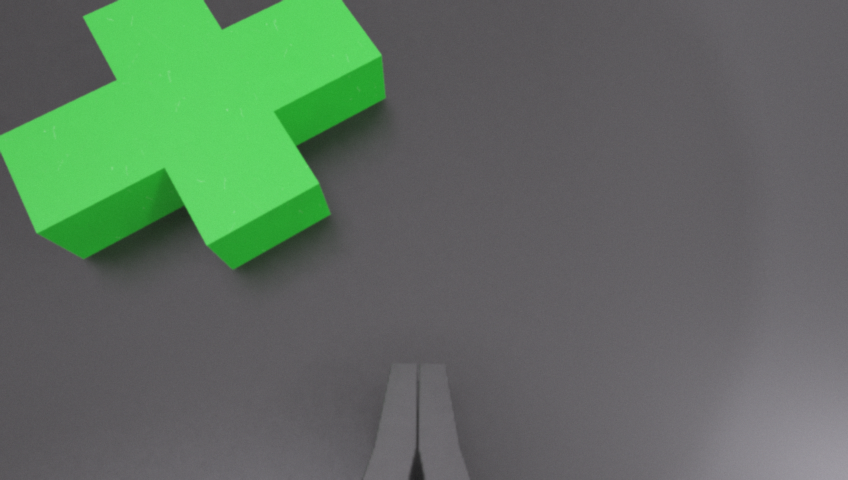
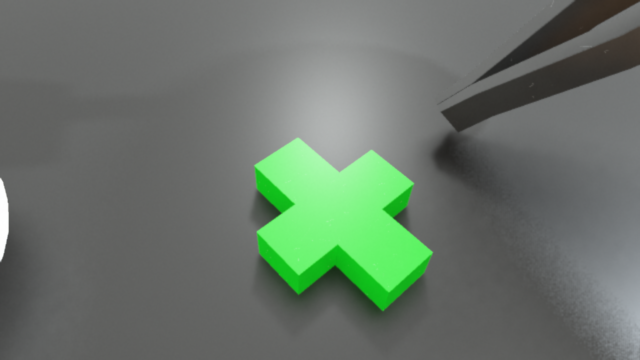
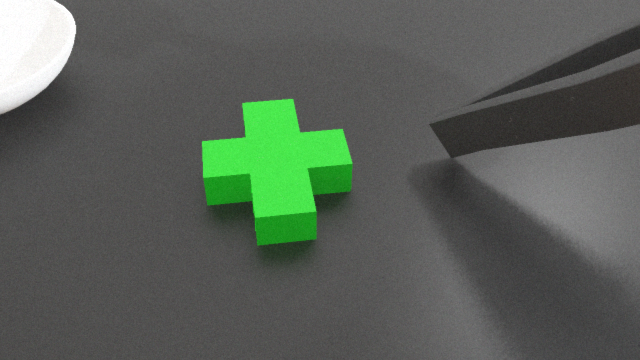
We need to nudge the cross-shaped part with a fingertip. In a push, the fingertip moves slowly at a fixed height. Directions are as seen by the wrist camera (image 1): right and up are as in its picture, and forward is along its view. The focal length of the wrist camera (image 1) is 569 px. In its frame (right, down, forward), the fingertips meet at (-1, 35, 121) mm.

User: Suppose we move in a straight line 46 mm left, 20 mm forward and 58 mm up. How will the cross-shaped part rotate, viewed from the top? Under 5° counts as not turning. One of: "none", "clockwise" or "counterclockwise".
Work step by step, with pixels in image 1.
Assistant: The push goes from (417, 405) to (232, 148).
In image 1, it goes mostly up.
The center of mass is at (207, 116). Projected to the push's height, it's at (202, 107).
The push's line passes through the center of mass.
Pushing up, through the center of mass, slides it with almost no turn.
Answer: none
